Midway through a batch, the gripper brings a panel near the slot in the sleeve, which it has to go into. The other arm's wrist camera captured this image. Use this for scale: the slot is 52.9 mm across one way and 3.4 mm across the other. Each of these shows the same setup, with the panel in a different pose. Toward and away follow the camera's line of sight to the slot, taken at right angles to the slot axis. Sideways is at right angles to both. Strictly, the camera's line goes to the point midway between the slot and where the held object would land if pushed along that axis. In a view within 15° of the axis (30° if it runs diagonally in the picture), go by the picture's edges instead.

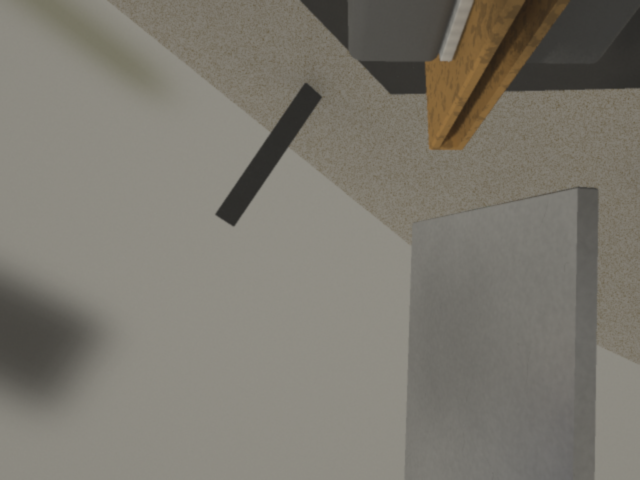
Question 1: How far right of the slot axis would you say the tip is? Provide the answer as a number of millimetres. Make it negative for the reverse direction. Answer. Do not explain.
-4.1
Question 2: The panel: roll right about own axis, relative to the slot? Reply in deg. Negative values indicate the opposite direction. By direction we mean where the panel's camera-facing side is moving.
10
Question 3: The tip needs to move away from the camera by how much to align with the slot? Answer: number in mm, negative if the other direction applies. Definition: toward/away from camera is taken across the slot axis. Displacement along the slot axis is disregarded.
-16.4
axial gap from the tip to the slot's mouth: 14.5 mm

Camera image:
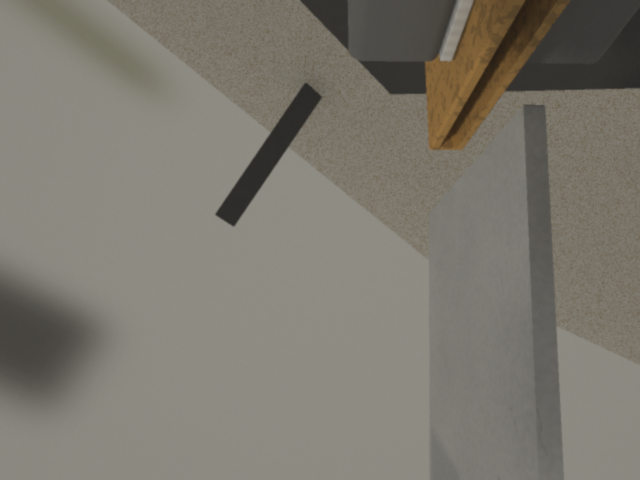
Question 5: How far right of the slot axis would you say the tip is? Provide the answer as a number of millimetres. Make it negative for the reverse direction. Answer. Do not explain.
-4.7
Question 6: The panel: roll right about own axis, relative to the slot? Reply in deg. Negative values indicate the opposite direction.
1
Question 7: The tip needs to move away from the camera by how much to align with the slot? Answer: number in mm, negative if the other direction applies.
-18.4
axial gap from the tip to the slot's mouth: 7.9 mm

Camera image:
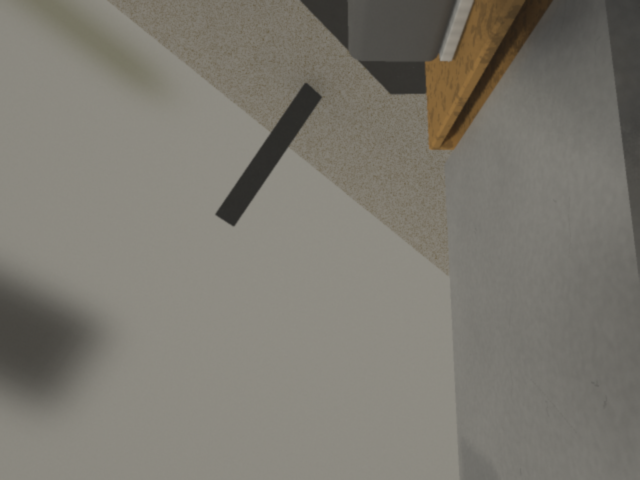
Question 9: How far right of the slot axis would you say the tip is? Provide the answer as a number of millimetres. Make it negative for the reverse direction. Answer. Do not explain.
0.2
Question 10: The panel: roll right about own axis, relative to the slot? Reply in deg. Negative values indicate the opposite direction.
0
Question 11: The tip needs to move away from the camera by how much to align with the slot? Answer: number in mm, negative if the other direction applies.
-0.1
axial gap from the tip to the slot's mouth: 3.1 mm

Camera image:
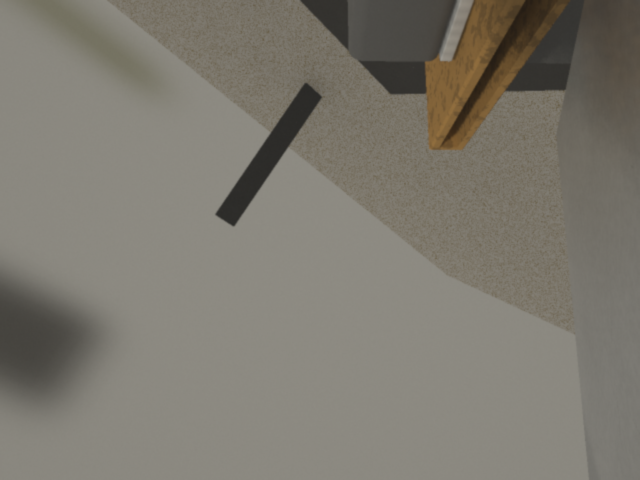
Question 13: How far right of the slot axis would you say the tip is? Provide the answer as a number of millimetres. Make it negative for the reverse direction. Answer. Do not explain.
10.0
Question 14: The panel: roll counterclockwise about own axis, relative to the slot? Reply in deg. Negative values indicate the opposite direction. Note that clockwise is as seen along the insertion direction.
20
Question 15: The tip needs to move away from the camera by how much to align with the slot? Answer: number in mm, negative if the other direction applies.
12.1
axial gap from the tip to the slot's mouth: 4.5 mm

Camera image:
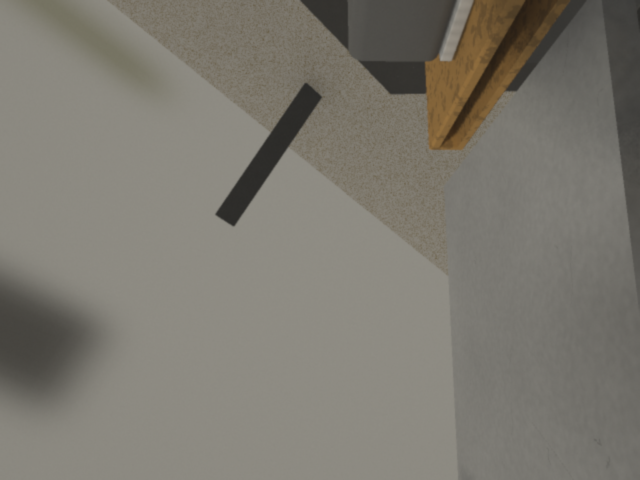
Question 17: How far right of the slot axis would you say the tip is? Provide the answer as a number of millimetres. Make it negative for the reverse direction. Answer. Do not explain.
0.0
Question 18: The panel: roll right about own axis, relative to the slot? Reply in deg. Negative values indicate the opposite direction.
0
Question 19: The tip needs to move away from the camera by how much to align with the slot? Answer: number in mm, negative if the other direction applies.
0.0
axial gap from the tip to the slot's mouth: 7.3 mm
